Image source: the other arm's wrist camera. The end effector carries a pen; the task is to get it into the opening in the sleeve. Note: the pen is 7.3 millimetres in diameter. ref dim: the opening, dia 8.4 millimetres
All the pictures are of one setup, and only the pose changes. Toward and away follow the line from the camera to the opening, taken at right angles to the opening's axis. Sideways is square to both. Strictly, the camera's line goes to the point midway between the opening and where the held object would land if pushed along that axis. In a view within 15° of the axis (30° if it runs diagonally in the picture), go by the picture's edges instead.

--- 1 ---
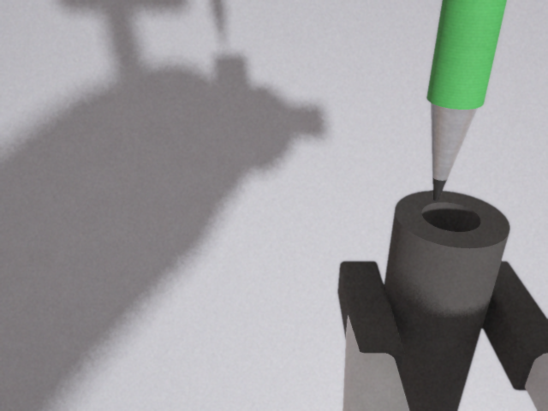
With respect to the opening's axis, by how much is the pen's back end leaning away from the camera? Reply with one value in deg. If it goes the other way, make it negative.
0

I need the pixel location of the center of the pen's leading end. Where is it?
(435, 199)

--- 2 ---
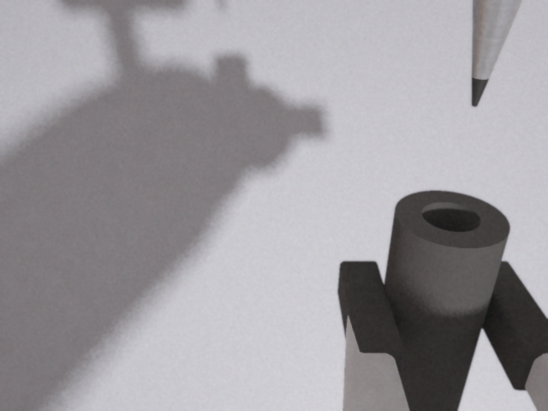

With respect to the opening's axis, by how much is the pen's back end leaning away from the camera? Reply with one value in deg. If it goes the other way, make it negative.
0

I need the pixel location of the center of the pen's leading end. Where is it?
(474, 105)

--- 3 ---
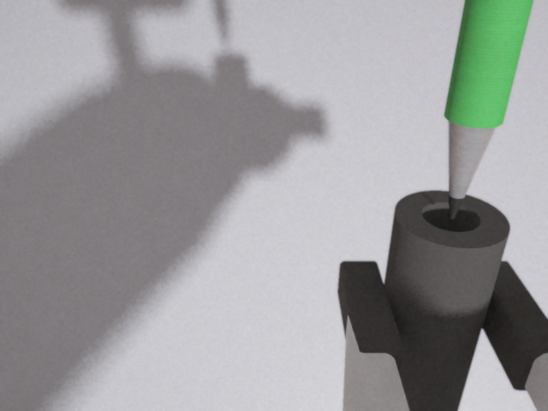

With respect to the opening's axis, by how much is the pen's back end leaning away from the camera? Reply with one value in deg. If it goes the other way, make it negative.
0

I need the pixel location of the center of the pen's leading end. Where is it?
(451, 217)

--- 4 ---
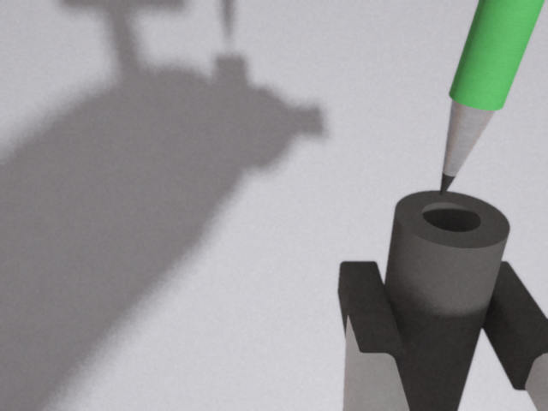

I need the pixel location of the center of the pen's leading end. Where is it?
(441, 194)

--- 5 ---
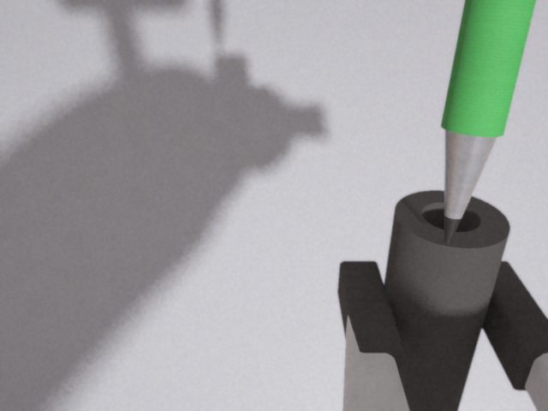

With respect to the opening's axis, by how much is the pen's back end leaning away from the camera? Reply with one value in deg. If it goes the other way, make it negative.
10

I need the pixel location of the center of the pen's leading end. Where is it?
(447, 242)

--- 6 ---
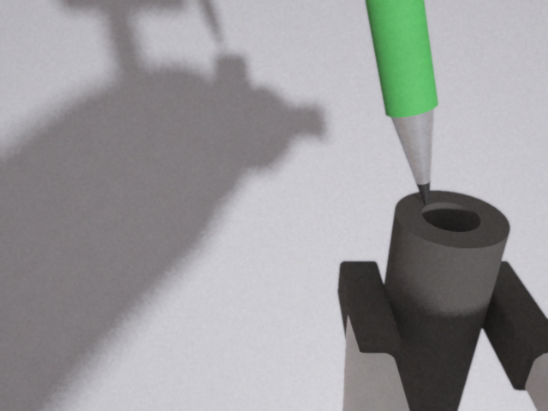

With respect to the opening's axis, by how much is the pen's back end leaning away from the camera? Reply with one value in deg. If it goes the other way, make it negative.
1

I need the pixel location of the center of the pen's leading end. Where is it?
(426, 203)

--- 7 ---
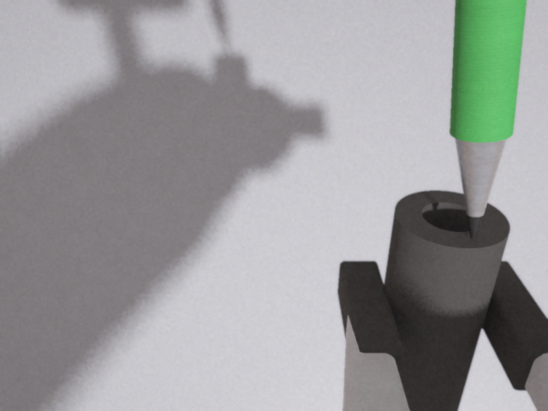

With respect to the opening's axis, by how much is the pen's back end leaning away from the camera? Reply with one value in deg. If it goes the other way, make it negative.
0

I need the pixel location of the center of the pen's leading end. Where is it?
(473, 237)

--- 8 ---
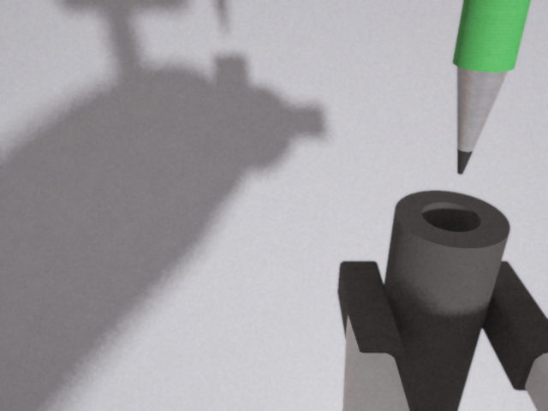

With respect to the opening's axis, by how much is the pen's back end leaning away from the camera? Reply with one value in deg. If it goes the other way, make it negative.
0

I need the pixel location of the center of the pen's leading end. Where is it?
(460, 173)
